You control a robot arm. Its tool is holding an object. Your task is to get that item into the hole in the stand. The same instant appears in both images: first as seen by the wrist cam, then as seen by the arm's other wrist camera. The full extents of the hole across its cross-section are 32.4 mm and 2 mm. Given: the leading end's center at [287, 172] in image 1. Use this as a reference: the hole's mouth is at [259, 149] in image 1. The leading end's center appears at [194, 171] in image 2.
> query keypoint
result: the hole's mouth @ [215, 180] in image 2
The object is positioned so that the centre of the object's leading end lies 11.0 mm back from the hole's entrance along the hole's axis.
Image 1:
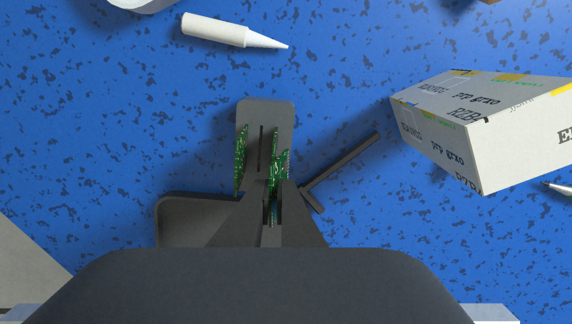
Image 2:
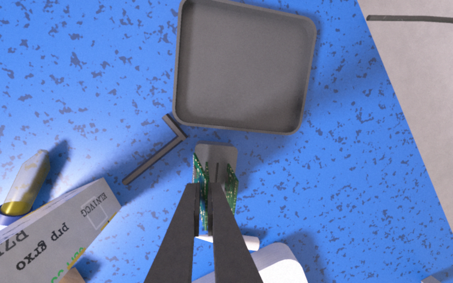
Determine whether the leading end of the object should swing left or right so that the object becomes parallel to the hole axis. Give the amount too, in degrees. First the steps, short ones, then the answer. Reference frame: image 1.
Leading end at [287, 172]
30 mm back along its center line: [277, 187]
If it were straight, that would be at [287, 192]
The difference has a component of 10.6 px left
At about 1.83 px/mm, that's 10.6 / 1.83 = 5.8 mm
Its rear end leans asin(5.8 / 30) = 11° that way, so its leading end points right
Answer: Left, 11 degrees
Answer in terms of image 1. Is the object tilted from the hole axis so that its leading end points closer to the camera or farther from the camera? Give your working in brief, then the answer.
Leading end at [287, 172]
30 mm back along its center line: [277, 187]
If it were straight, that would be at [287, 192]
The difference has a component of 3.7 px closer to the camera
At about 1.67 px/mm, that's 3.7 / 1.67 = 2.2 mm
Its rear end leans asin(2.2 / 30) = 4° that way, so its leading end points farther from the camera
Answer: Farther
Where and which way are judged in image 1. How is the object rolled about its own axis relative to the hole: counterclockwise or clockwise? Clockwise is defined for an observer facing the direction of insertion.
Counterclockwise
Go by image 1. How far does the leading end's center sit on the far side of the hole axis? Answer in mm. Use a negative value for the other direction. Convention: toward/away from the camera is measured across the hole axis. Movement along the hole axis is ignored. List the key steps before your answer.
Image 1: leading end at [287, 172], hole at [259, 149]
Image 2: leading end at [194, 171], hole at [215, 180]
Let g be the gap along the axis, d the offset away from image 1's camera, and s the offset to the right in image 1
s ≈ 19.5 mm
In image 1 it looks 9.5 mm out along the axis: 0.3 g + 0.94 d - 0.15 s = 9.5
In image 2 it looks -10.4 mm out along the axis: 0.37 g - 0.88 d - 0.3 s = -10.4
Solving: g = 10.9 mm, d = 9.7 mm
Answer: 9.7
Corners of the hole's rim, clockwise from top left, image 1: [260, 125], [263, 125], [259, 172], [256, 172]
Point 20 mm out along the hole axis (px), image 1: [257, 159]
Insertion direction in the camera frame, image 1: [0.01, -0.34, 0.94]
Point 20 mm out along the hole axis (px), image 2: [217, 190]
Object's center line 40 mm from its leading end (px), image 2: [203, 199]
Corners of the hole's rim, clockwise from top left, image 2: [216, 162], [218, 162], [214, 197], [212, 197]
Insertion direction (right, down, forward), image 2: [-0.13, -0.16, 0.98]
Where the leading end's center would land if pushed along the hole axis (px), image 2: [194, 167]
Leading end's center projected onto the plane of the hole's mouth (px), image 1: [287, 166]
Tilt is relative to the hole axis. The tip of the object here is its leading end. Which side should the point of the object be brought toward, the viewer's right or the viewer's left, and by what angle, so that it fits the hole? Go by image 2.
The viewer's right, 10°
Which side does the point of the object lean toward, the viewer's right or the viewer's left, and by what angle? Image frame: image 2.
The viewer's left, 10°
